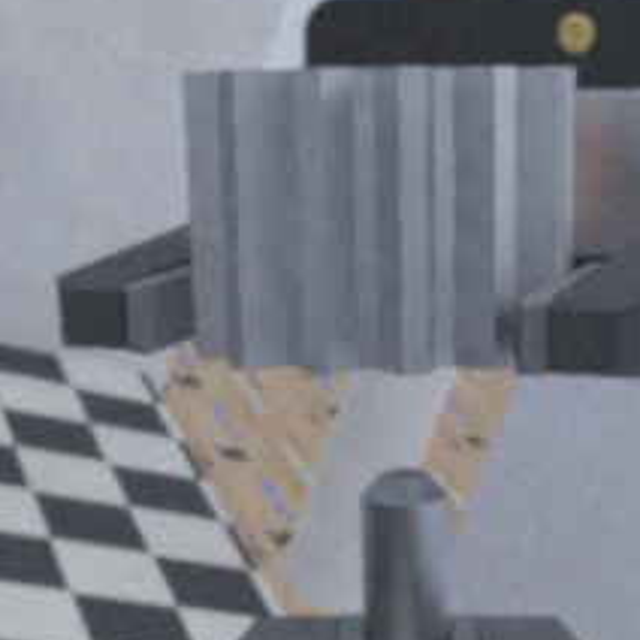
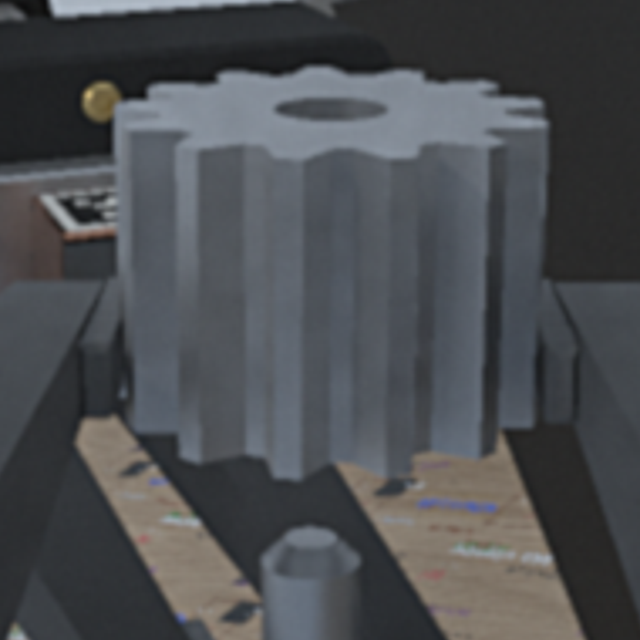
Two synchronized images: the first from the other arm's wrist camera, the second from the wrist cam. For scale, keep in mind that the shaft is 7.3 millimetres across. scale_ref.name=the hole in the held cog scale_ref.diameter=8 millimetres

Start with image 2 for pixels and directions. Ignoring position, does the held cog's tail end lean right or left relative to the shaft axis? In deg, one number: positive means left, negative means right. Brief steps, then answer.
Leading end at (328, 398)
20 mm back along its center line: (330, 127)
If it were straight, that would be at (329, 125)
The difference has a component of 1.6 px right
At about 14.36 px/mm, that's 1.6 / 14.36 = 0.1 mm
Its tail end leans asin(0.1 / 20) = 0° that way
Answer: 0
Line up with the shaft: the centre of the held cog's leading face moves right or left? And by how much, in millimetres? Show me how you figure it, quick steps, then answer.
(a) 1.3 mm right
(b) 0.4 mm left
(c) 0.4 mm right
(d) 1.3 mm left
Leading end at (328, 398), shaft at (310, 537)
Gap along the axis ≈ 10.5 mm
Pushed straight on, it lands at (328, 534)
Its miss has a component of 17.7 px right
Scale that way ≈ 13.66 px/mm
Offset = 17.7 / 13.66 = 1.3 mm
Answer: d
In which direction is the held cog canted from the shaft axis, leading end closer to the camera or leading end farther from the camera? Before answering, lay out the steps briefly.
If it were straight, the held cog would be seen about 72° from end-on
It's seen about 69° from end-on
Its tail end leans 72 - 69 = 3° closer to the camera, so its leading end points farther from the camera
Answer: Farther
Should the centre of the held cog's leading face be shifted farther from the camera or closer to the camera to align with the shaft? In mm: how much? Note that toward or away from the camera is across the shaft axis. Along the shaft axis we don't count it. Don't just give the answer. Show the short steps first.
Image 2: leading end at (328, 398), shaft at (310, 537)
Image 1: leading end at (382, 347), shaft at (403, 473)
Let g be the gap along the axis, d the offset away from image 2's camera, and s the offset to the right in image 2
s ≈ 1.3 mm
In image 2 it looks 9.9 mm out along the axis: 0.92 g + 0.38 d = 9.9
In image 1 it looks 10.1 mm out along the axis: 0.97 g - 0.23 d + 0.09 s = 10.1
Solving: g = 10.5 mm, d = 0.7 mm
Answer: Closer, 0.7 mm
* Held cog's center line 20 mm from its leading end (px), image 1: (378, 88)
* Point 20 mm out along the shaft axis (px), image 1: (397, 226)
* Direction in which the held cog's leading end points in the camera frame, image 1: [0.01, 0.97, 0.25]
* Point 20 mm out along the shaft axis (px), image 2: (310, 272)
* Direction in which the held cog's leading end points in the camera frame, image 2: [0.00, 0.97, 0.26]
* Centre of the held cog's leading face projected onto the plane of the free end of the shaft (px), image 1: (386, 474)
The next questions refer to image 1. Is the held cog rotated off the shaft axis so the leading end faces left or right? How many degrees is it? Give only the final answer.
Left, 1°
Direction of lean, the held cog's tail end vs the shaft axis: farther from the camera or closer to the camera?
Farther
